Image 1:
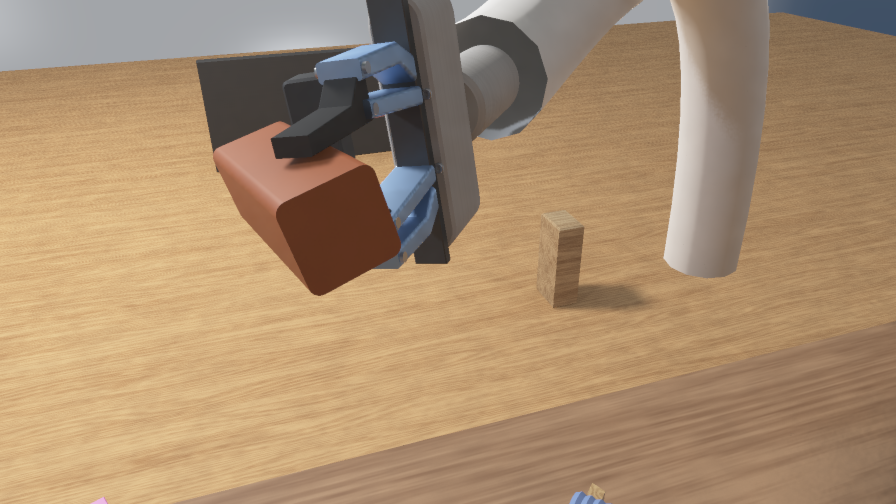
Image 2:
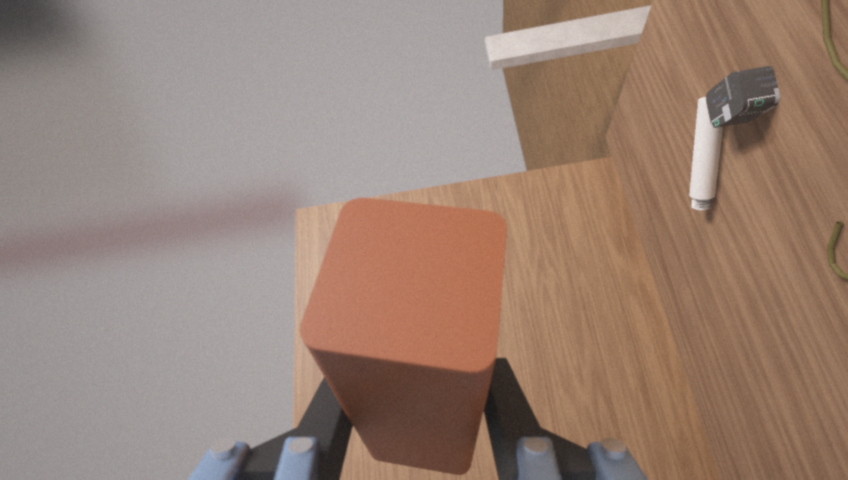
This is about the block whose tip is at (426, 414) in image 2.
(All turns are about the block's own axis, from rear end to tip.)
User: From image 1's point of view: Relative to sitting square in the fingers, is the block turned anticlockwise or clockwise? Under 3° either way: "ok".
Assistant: Anticlockwise
